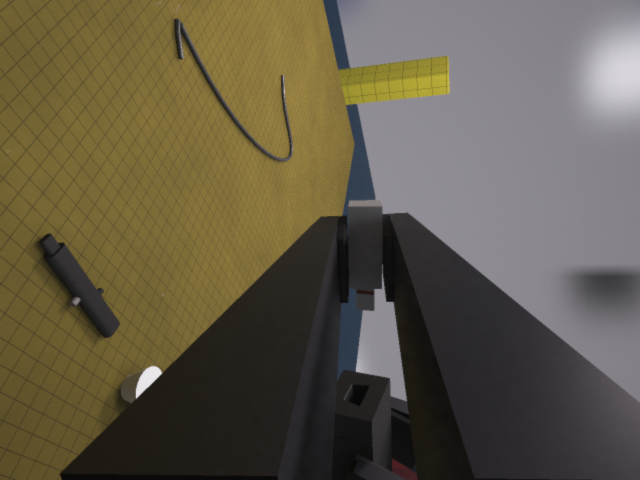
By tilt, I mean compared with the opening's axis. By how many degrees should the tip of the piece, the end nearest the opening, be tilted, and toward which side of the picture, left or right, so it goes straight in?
2.3° to the right
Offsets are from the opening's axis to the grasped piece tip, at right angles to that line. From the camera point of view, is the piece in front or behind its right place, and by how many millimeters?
Behind, 0.8 mm
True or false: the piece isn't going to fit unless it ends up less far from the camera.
True
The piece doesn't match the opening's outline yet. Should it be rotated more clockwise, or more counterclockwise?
It should be rotated more clockwise.
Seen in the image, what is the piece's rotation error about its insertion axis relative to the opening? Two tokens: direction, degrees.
anticlockwise 18.0
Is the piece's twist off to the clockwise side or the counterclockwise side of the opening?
counterclockwise
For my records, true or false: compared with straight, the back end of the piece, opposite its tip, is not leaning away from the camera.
False
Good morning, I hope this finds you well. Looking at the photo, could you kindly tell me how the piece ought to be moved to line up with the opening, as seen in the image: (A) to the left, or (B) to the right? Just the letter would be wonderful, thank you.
A
